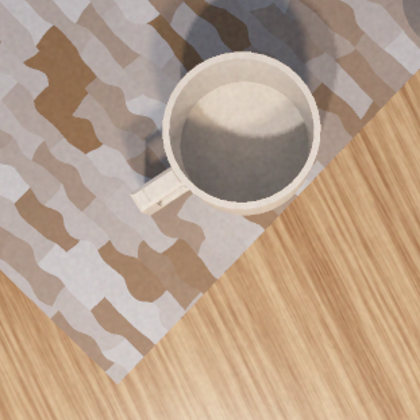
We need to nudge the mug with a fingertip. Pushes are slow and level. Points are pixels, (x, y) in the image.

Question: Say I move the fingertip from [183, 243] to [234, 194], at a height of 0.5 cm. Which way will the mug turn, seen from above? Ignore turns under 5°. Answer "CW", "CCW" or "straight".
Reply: CCW
